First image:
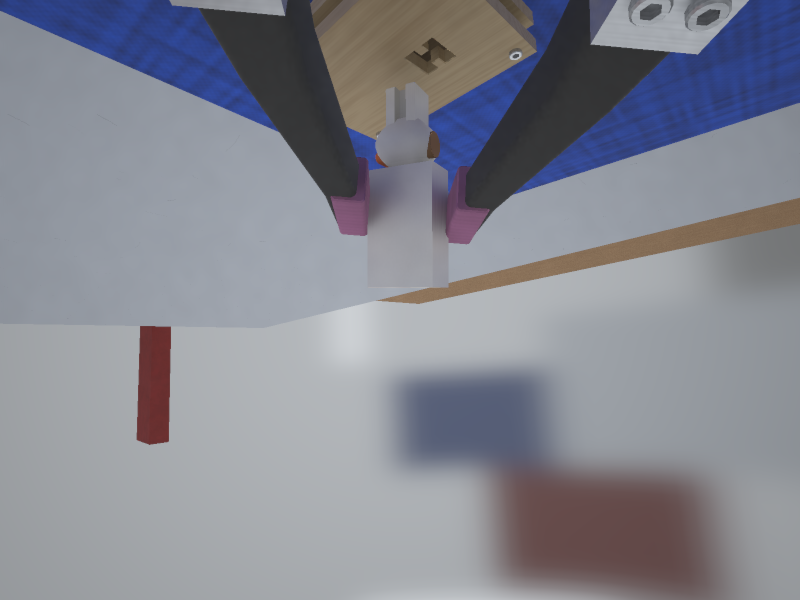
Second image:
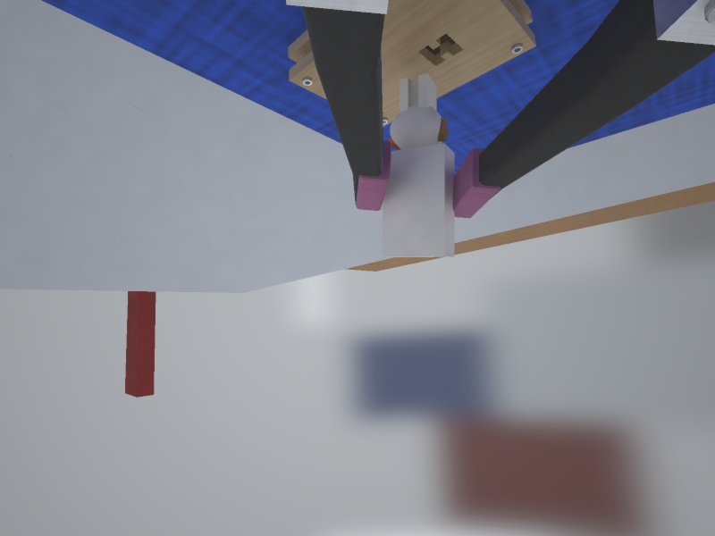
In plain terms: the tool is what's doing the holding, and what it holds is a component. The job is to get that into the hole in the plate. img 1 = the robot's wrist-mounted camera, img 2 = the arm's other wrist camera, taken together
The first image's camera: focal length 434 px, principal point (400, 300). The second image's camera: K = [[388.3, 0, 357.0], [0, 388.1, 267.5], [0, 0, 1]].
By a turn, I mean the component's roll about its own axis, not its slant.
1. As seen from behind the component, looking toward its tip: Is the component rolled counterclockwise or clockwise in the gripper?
counterclockwise
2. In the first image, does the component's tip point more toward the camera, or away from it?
away
